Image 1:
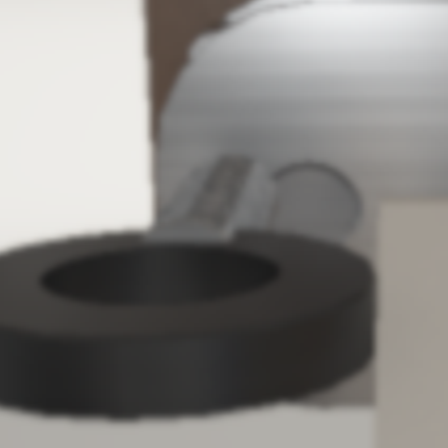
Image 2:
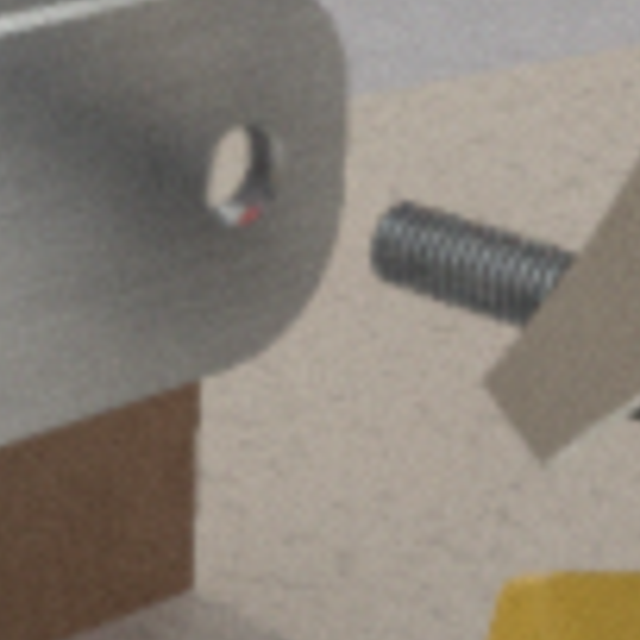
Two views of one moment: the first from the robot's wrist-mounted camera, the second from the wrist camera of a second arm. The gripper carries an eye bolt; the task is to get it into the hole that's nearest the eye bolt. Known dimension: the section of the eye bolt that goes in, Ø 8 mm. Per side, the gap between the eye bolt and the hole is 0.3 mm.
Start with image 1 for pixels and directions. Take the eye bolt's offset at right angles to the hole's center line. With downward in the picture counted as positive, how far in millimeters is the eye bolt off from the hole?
-4.3 mm
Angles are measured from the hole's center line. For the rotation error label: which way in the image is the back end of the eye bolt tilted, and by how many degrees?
Left, 4°
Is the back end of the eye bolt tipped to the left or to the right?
left
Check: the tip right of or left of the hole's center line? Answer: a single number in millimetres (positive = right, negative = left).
-6.1
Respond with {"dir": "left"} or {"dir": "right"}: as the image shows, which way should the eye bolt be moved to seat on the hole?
{"dir": "right"}
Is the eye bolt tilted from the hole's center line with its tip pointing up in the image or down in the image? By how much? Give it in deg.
0°
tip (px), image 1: [231, 200]
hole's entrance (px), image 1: [308, 216]
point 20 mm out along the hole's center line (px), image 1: [308, 272]
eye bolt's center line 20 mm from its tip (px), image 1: [194, 261]
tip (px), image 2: [395, 241]
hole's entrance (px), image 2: [245, 173]
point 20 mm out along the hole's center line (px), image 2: [416, 234]
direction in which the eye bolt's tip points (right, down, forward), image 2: [-0.63, -0.20, 0.75]
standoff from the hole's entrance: 12.5 mm
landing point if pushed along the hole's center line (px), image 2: [291, 203]
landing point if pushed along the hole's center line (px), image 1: [238, 170]
